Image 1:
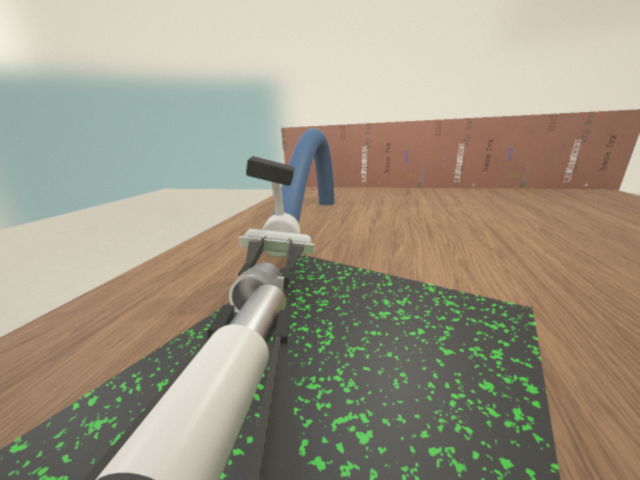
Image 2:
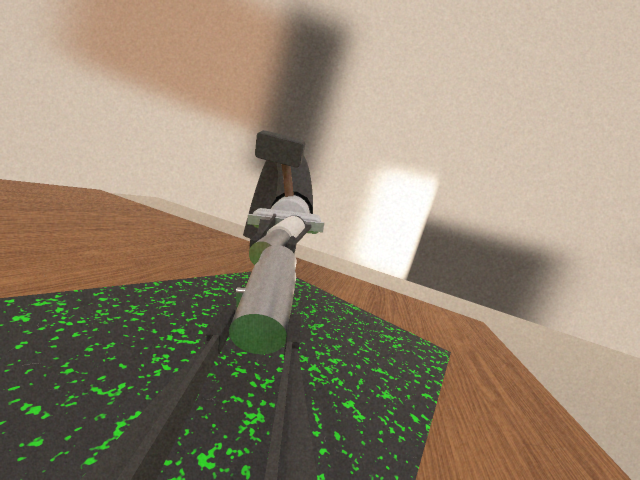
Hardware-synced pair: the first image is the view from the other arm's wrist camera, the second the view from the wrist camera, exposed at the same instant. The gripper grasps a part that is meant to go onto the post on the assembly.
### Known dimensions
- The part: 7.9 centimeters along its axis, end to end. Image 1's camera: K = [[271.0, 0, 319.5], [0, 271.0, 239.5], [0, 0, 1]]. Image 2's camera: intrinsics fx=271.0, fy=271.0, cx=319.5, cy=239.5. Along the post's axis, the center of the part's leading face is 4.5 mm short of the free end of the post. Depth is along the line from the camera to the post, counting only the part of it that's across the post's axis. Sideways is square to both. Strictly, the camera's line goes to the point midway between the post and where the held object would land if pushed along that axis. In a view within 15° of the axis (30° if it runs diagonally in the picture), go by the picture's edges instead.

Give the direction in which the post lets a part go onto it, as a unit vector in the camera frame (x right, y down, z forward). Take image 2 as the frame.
[0.12, -0.23, 0.97]

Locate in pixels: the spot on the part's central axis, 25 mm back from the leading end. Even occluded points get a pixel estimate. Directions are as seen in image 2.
(273, 278)

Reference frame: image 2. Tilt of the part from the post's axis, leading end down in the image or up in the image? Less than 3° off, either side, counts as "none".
Up

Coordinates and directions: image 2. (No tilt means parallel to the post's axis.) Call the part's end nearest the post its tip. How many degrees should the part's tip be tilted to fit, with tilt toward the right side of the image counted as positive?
6°

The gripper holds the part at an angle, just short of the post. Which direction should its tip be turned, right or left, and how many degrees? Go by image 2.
Right, 6 degrees

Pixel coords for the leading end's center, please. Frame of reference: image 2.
(278, 260)

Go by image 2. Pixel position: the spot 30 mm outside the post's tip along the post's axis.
(249, 266)

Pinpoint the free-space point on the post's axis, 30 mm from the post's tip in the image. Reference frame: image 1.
(279, 283)

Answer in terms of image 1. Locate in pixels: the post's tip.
(269, 300)

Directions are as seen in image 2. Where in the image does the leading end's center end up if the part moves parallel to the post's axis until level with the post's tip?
(279, 259)

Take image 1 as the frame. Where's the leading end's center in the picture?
(250, 295)

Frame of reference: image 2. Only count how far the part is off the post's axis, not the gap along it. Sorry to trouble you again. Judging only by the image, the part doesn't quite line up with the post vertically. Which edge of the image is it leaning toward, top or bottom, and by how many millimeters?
Bottom, 2.9 mm

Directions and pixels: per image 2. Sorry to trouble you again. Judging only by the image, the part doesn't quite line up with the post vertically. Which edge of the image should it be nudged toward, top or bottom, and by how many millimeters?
Top, 2.9 mm

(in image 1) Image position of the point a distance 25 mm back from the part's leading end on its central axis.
(255, 289)

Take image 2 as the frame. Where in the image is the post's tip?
(262, 255)

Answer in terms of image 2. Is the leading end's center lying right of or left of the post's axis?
Right

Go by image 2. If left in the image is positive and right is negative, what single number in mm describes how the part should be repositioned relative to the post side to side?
+15.2 mm

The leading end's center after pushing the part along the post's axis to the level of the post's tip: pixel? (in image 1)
(247, 298)
